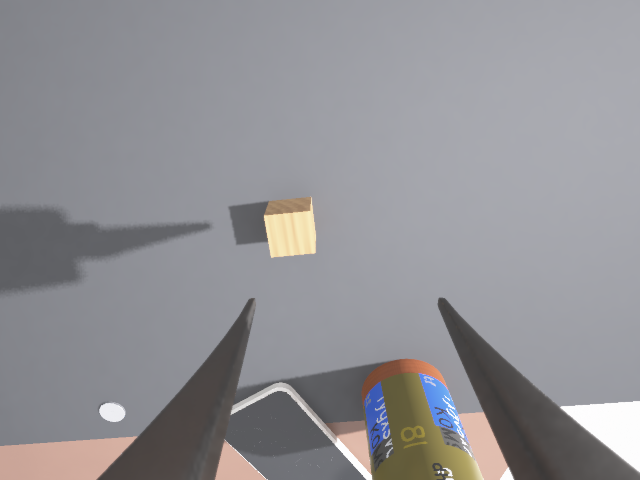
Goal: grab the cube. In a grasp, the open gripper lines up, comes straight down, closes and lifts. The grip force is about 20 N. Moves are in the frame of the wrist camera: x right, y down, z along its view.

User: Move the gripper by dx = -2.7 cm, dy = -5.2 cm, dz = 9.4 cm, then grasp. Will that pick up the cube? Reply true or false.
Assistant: false
